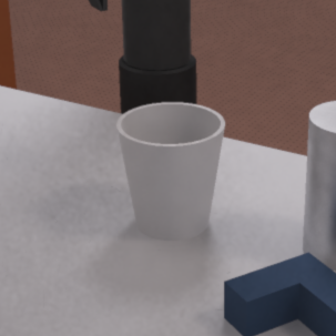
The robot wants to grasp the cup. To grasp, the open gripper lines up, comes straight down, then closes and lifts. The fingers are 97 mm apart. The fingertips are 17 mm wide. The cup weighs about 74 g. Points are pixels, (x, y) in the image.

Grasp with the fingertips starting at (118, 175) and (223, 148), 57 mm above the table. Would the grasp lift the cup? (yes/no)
yes
